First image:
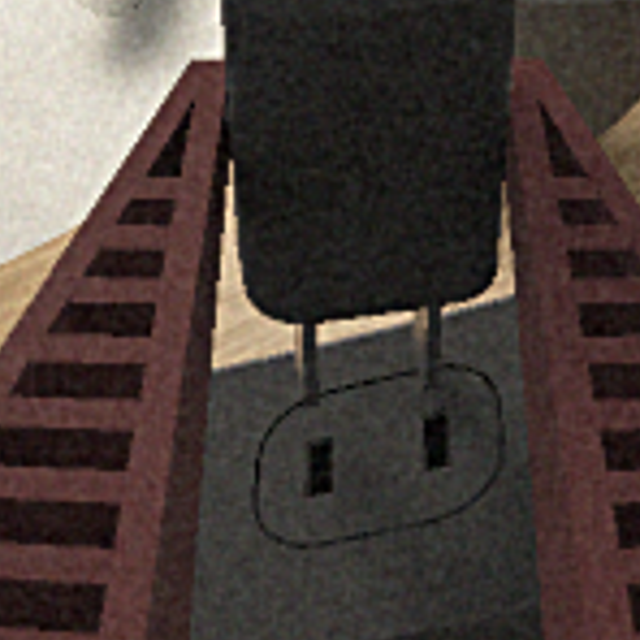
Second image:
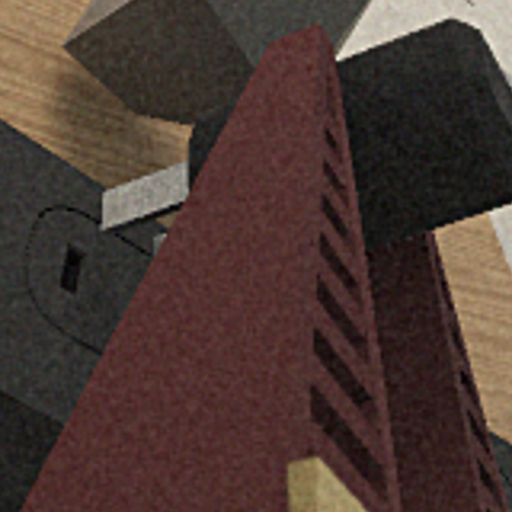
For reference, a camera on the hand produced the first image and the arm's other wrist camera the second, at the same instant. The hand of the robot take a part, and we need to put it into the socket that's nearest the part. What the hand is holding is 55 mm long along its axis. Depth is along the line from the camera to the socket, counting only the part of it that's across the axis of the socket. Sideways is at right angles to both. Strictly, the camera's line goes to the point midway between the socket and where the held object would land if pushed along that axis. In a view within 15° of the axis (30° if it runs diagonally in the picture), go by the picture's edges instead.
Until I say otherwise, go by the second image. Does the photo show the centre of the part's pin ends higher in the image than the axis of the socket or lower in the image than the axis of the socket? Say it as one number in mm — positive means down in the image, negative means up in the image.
-4

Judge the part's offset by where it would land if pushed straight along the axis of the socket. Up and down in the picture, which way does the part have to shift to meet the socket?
Down

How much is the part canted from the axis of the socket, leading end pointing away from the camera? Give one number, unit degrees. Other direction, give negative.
-8

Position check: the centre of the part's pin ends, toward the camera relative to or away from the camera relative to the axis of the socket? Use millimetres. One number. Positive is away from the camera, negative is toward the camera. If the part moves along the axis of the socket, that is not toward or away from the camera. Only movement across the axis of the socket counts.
+7

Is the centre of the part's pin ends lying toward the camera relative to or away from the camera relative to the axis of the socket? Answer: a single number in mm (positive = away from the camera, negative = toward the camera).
+7

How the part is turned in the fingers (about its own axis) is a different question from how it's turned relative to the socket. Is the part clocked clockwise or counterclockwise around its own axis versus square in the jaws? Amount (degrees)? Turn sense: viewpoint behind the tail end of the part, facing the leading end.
Counterclockwise, 11°

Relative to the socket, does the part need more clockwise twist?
Yes.

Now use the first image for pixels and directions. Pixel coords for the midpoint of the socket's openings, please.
[376, 453]

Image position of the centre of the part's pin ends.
[366, 379]

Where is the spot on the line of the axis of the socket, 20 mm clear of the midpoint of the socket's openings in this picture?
[306, 323]

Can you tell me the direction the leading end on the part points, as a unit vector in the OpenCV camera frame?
[0.00, 0.85, 0.53]

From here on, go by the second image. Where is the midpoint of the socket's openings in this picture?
[111, 292]

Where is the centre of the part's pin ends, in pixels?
[129, 237]

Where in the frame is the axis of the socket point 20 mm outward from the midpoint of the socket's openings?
[207, 216]

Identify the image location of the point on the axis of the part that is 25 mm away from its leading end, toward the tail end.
[290, 181]

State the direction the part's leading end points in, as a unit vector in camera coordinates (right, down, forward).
[-0.88, 0.32, 0.35]

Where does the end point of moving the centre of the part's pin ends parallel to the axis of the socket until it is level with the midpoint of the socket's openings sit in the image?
[118, 246]

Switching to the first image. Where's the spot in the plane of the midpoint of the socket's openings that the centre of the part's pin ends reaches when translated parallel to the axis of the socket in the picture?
[374, 394]
